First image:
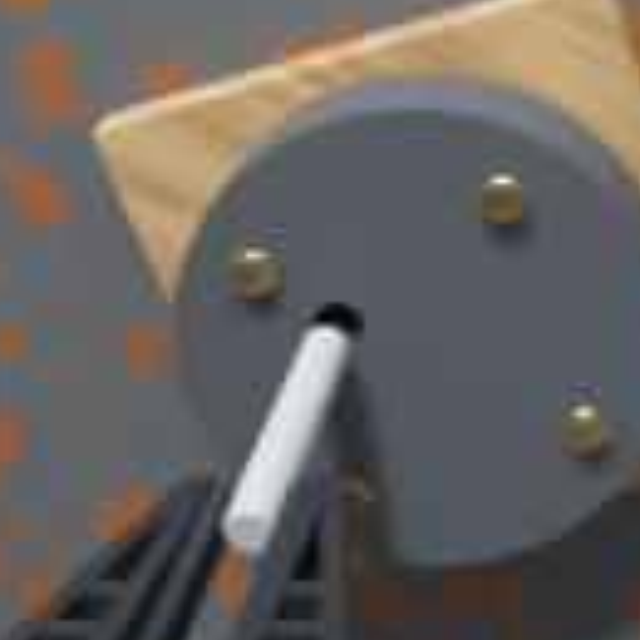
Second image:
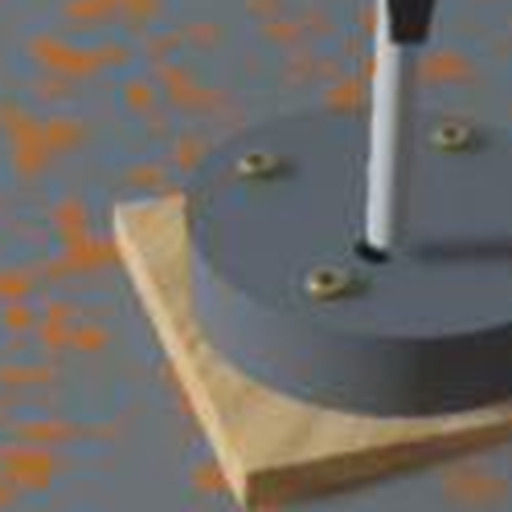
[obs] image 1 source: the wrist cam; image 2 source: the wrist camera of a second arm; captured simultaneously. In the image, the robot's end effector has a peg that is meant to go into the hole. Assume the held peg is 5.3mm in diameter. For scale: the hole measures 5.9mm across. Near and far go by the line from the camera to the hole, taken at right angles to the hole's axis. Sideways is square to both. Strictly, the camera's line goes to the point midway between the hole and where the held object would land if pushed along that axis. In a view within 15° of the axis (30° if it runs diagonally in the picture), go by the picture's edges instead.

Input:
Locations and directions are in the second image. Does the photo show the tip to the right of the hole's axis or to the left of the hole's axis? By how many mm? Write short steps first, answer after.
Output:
Tip at (387, 240), hole at (376, 251)
Gap along the axis ≈ 2.2 mm
Pushed straight in, it lands at (387, 255)
Its miss has a component of 11.1 px to the right
Scale that way ≈ 7.44 px/mm
Offset = 11.1 / 7.44 = 1.5 mm
=> 1.5 mm right

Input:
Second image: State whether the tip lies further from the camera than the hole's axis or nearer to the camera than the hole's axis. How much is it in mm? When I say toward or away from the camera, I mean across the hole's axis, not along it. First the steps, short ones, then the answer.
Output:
The second image: tip at (387, 240), hole at (376, 251)
The first image: tip at (327, 346), hole at (337, 326)
Let g be the gap along the axis, d the offset away from the second image's camera, and s the offset to the right in the second image
s ≈ 1.5 mm
In the second image it looks 1.5 mm out along the axis: 0.83 g + 0.56 d = 1.5
In the first image it looks -0.2 mm across the axis (right is positive): 0.95 d + 0.32 s = -0.2
Solving: g = 2.3 mm, d = -0.7 mm
=> 0.7 mm nearer
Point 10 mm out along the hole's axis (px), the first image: (321, 366)
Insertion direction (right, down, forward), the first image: [0.00, -0.37, 0.93]
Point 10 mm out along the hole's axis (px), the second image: (379, 186)
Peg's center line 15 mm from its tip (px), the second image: (393, 141)
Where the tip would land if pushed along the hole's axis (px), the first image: (331, 337)
